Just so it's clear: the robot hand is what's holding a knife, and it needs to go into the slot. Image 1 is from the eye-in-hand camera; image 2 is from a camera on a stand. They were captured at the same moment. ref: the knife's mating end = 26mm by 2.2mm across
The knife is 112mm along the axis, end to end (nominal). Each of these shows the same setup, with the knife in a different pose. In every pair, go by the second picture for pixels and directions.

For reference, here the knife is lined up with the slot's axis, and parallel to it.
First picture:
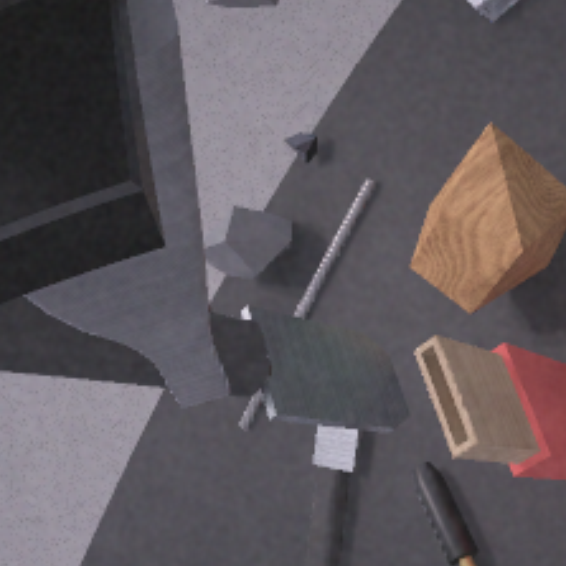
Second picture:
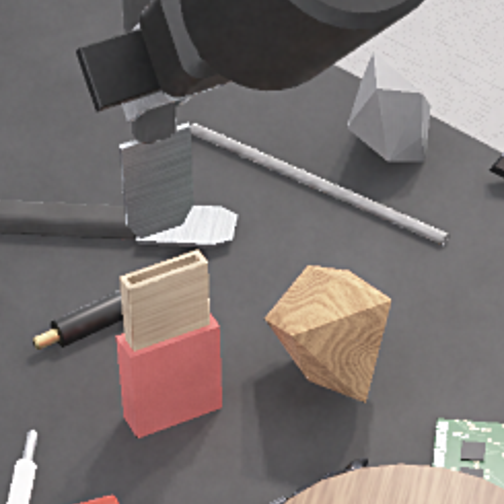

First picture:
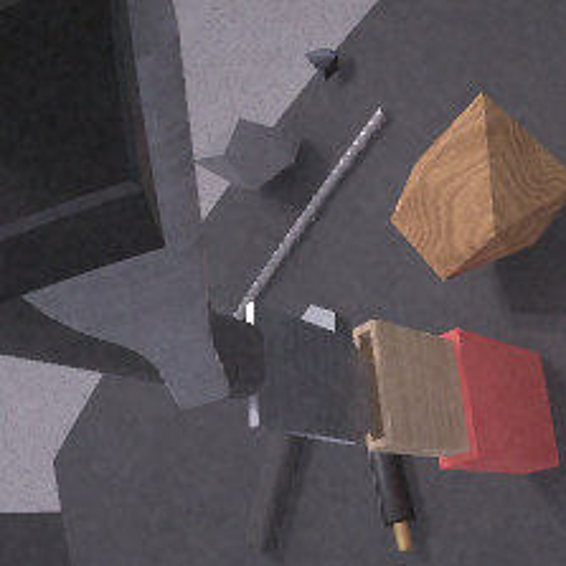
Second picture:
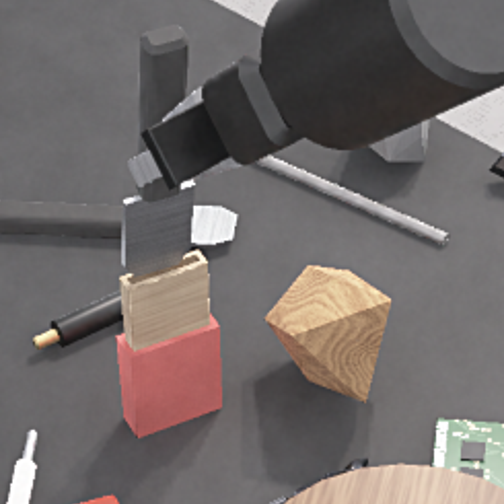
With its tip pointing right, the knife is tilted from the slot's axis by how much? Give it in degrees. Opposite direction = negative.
-4
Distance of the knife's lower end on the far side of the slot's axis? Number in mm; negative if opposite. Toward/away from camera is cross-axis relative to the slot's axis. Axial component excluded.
-0.8
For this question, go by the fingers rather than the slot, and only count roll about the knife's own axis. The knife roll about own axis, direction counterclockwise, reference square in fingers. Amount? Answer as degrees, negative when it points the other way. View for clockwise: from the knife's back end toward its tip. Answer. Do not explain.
-17
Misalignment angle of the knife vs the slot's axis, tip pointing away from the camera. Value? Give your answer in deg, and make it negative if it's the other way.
10
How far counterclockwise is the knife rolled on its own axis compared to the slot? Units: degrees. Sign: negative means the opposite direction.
-3
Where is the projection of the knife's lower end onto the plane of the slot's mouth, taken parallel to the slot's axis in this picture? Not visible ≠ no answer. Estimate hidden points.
[156, 271]
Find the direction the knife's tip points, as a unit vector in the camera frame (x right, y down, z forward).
[0.03, 0.51, 0.86]
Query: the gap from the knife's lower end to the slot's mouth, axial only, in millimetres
0.7 mm
